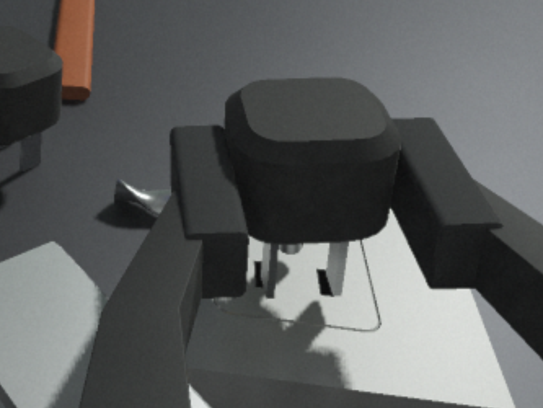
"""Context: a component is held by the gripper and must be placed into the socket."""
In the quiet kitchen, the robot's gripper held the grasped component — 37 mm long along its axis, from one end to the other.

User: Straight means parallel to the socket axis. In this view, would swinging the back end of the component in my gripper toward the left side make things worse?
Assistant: Yes
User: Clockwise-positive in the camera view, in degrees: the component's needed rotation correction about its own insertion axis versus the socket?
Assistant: 6°
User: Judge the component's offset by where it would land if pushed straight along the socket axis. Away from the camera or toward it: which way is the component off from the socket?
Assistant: toward
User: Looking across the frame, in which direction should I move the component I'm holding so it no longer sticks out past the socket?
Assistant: To the left.
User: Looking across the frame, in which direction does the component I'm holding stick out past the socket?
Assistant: To the right.
